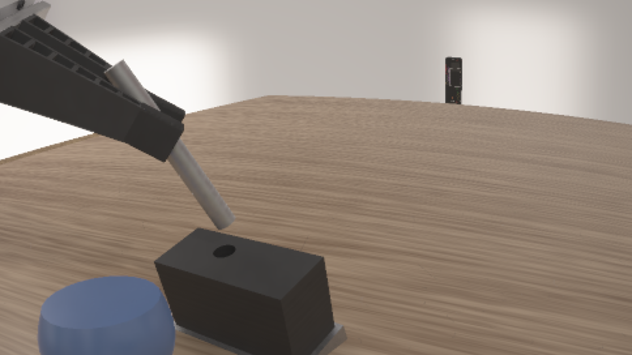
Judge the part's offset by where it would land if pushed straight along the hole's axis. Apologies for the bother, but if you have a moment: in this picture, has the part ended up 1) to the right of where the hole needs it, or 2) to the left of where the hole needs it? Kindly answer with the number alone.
1
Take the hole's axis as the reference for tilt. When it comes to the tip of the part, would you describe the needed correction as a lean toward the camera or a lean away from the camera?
Away
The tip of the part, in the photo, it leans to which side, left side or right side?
right
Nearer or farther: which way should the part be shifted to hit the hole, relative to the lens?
Nearer
